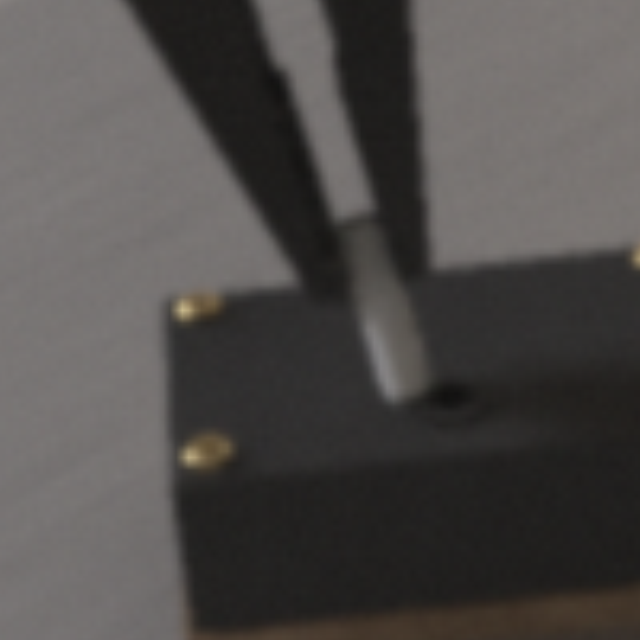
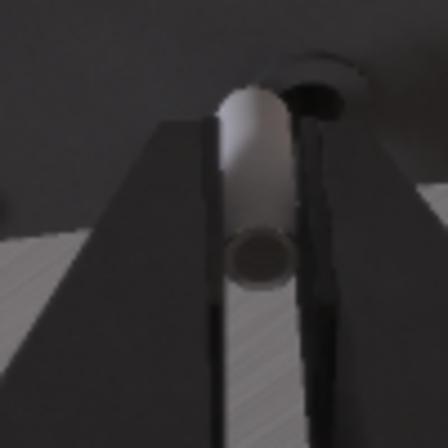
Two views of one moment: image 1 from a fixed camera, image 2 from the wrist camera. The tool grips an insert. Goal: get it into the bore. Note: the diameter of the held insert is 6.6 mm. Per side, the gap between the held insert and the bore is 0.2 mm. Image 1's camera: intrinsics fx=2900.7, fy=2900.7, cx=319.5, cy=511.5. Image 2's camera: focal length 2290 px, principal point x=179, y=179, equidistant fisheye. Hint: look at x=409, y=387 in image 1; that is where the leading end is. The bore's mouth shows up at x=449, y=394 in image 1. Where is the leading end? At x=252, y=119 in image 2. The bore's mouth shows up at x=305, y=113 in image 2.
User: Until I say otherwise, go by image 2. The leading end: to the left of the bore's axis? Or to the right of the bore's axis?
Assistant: Left
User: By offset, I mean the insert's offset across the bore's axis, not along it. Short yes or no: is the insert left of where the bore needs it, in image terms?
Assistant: Yes
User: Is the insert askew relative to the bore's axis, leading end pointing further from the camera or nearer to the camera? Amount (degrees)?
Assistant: Further, 16°
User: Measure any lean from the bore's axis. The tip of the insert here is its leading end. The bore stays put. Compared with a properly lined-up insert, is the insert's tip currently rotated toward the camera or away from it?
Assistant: The tip is rotated 16° away from the camera.
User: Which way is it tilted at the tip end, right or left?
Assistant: right
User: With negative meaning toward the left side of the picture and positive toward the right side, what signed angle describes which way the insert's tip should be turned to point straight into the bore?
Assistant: -7°
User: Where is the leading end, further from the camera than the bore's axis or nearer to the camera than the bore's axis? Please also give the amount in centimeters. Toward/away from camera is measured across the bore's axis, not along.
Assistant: Nearer, 0.3 cm
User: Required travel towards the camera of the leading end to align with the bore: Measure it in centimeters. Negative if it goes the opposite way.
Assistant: -0.3
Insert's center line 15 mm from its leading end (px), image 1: x=377, y=287
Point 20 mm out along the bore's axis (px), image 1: x=439, y=267
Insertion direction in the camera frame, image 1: [0.09, 0.81, 0.58]
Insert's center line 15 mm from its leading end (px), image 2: x=257, y=201
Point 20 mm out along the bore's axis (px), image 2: x=361, y=261
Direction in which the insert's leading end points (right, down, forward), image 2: [0.00, -0.49, 0.87]
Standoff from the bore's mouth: 0.1 cm
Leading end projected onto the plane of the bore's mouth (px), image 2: x=250, y=112
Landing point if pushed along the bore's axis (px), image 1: x=409, y=394
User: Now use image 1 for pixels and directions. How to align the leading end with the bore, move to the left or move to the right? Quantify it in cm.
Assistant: Right, 0.5 cm
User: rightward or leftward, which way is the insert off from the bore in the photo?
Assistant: leftward
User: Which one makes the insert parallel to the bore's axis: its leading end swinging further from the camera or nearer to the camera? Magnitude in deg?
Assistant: Further, 13°
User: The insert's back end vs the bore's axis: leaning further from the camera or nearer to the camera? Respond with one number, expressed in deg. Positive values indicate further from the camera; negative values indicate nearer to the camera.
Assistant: +13
